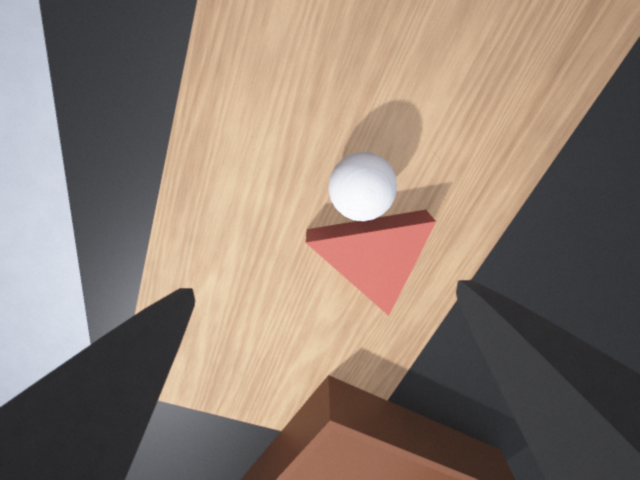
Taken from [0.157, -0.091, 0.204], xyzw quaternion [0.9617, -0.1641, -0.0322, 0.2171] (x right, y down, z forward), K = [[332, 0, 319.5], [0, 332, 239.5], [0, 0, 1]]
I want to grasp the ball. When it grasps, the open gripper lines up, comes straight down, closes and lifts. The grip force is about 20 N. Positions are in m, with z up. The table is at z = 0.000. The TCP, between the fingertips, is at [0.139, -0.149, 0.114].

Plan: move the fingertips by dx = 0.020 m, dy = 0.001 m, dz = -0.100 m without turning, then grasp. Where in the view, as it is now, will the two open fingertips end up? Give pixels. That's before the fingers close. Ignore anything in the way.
[281, 183] and [425, 179]

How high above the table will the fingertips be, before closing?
0.014 m

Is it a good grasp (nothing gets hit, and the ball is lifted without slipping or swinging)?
Yes.

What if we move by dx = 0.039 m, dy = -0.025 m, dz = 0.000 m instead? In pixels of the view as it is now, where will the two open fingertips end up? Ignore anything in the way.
[333, 321] and [584, 314]

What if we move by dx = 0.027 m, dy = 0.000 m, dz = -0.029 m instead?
[280, 232] and [496, 225]

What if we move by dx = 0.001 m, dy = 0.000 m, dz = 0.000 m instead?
[196, 293] and [459, 286]

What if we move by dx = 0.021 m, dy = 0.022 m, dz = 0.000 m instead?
[221, 214] and [516, 205]
